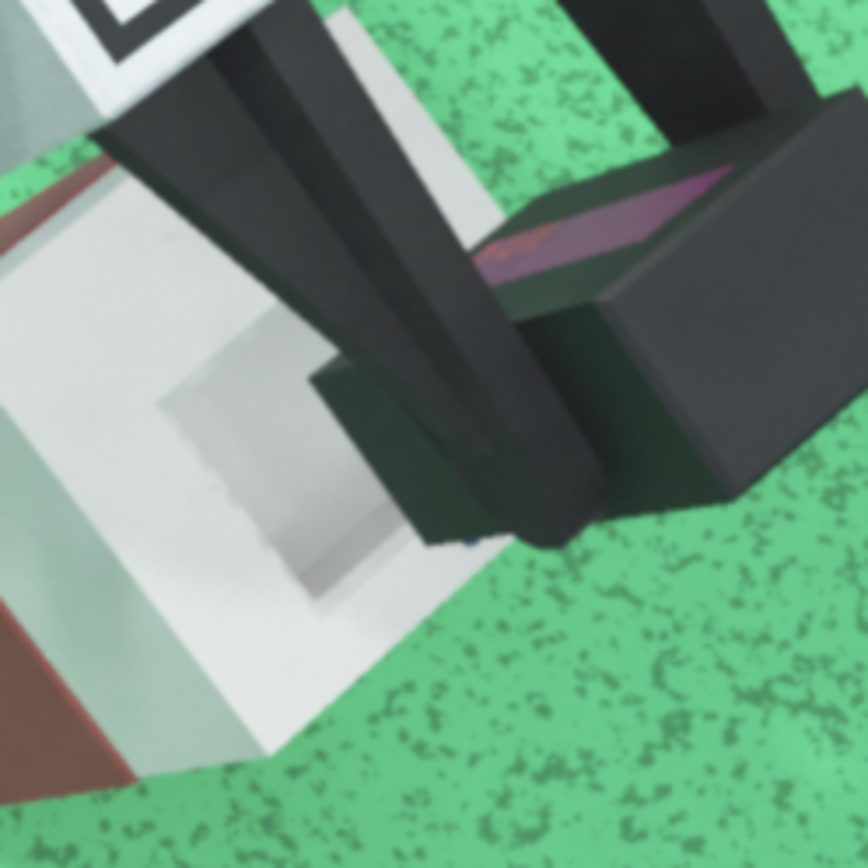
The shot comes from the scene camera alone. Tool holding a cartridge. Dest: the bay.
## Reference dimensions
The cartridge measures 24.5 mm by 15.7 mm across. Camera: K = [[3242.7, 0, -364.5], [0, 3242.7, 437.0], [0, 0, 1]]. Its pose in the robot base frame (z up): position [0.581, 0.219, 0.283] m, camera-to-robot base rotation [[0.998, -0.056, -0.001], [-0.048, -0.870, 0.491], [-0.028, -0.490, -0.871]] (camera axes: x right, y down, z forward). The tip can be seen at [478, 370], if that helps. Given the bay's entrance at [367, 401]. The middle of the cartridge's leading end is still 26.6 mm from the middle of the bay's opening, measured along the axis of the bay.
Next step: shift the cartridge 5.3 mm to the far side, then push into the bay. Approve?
No. Tilt the cartridge's rear end 3° toward the top of the picture and 3° to the far side, pivoting on its tip. Then make that move, and push it straight in.
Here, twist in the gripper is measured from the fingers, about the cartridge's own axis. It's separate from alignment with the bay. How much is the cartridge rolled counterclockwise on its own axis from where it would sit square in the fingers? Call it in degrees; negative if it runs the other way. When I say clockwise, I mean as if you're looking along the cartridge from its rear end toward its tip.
0
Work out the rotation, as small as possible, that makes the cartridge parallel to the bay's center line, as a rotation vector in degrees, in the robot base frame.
[-4, 1, 2]
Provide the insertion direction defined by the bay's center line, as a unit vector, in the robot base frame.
[-0.27, 0.34, -0.90]
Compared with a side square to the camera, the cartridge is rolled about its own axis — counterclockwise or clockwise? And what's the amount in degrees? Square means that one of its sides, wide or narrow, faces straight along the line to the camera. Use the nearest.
23° counterclockwise
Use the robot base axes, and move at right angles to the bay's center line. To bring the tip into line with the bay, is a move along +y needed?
Yes
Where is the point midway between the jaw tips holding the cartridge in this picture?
[719, 410]
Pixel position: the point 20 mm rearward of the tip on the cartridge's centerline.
[617, 335]
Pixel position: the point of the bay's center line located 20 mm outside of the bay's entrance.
[488, 356]
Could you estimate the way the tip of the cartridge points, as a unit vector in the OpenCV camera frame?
[-0.23, 0.10, 0.97]
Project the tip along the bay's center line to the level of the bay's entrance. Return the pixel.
[318, 429]
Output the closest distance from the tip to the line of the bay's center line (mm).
5.3
